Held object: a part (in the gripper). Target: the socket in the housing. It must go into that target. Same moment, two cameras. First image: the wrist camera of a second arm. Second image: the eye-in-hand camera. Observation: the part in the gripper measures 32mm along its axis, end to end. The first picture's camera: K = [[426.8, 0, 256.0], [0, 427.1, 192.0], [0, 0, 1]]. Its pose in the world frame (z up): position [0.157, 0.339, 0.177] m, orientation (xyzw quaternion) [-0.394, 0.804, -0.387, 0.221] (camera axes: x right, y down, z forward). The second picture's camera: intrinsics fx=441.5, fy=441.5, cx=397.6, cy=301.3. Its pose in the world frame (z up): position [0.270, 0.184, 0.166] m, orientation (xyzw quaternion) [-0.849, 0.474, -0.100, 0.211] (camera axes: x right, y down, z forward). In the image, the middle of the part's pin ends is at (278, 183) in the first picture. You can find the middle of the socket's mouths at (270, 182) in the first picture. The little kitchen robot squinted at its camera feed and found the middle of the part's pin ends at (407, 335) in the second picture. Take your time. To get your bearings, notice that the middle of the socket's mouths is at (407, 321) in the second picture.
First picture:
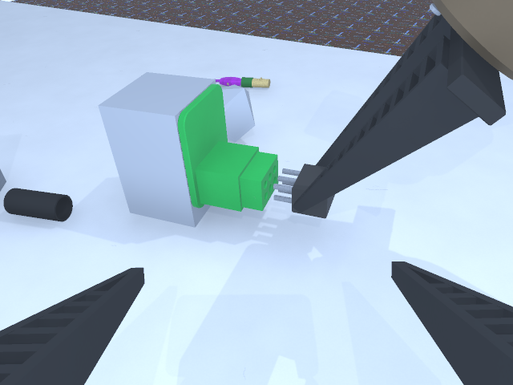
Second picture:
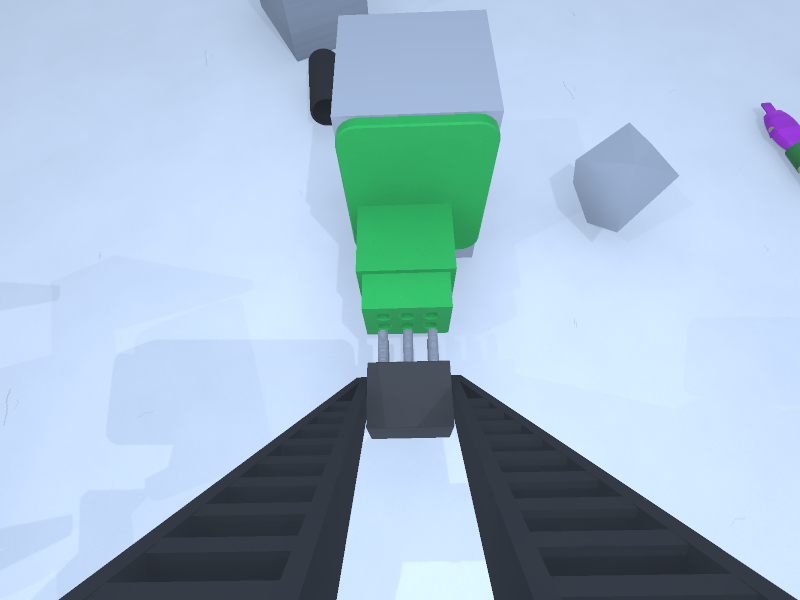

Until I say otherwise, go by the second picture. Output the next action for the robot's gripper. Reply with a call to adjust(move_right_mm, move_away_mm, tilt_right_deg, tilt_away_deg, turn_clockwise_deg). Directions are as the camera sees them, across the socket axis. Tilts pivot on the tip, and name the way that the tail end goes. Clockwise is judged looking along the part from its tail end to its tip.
adjust(0.0, 0.0, 0, 0, 0)

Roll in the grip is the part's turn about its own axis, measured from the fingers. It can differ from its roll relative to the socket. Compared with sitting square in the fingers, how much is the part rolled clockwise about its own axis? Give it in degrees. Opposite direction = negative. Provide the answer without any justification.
0
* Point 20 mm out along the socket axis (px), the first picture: (303, 188)
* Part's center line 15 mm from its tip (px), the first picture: (303, 188)
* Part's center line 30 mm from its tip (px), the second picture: (410, 428)
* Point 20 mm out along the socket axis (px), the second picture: (409, 379)
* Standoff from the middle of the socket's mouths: 0.51 cm
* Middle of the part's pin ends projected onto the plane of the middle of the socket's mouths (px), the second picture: (407, 321)
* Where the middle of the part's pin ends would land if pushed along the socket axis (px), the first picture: (270, 182)
